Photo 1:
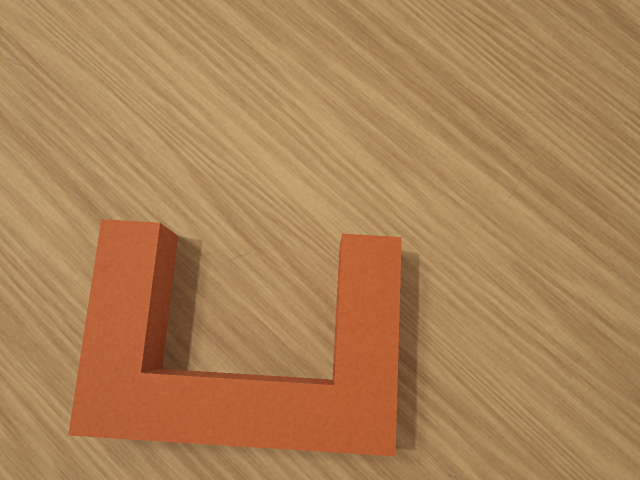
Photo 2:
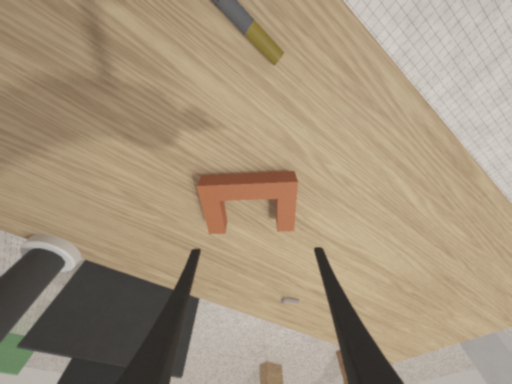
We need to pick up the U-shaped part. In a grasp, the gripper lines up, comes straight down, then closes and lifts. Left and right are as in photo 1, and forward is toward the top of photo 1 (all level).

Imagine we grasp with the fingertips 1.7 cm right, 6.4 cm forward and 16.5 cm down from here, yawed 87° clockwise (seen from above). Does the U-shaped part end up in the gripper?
Yes
